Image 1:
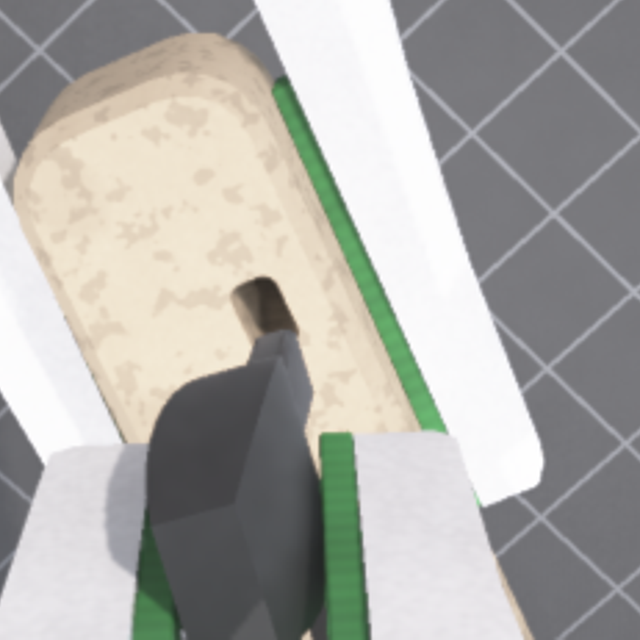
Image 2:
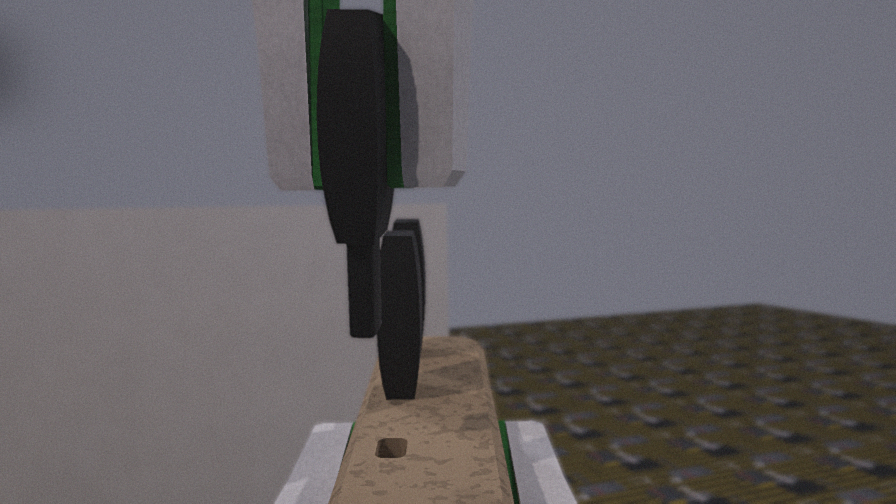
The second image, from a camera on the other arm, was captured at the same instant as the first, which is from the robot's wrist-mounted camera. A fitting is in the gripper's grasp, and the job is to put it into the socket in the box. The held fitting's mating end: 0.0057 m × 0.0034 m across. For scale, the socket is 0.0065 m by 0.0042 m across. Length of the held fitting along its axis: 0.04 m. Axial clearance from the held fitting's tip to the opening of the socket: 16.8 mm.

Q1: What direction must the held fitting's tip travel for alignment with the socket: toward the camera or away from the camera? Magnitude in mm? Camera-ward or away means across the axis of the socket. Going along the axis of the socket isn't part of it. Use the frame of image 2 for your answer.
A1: Away, 1.1 mm

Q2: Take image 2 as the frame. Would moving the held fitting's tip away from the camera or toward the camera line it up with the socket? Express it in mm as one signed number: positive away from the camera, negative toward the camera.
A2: 1.1

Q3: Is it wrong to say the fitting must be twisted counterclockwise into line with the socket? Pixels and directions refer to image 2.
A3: No

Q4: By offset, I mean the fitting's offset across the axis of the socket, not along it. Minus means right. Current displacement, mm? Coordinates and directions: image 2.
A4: 3.0 mm

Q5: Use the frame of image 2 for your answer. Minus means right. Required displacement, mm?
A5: -3.0 mm

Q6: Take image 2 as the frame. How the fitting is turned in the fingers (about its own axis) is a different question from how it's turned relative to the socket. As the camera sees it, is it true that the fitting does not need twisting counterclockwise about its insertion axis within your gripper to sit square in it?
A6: Yes

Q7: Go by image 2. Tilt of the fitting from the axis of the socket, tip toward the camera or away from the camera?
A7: Away

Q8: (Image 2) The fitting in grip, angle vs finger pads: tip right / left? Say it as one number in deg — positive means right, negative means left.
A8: -5
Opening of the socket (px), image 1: (264, 315)
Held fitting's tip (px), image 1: (284, 368)
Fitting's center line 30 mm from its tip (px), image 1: (236, 521)
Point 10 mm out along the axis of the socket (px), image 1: (259, 364)
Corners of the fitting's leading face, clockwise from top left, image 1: (250, 337), (294, 325), (317, 399), (273, 412)
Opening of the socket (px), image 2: (391, 447)
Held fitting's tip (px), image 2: (366, 330)
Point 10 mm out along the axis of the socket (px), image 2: (390, 376)
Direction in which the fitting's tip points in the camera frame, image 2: [0.00, 0.96, 0.26]
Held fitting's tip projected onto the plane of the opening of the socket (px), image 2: (369, 452)
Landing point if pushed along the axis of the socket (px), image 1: (289, 286)

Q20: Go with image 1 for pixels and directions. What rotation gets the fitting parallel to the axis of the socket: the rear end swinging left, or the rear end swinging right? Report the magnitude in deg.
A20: Right, 4°

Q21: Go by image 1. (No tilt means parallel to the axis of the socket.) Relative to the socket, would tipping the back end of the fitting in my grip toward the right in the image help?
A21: Yes
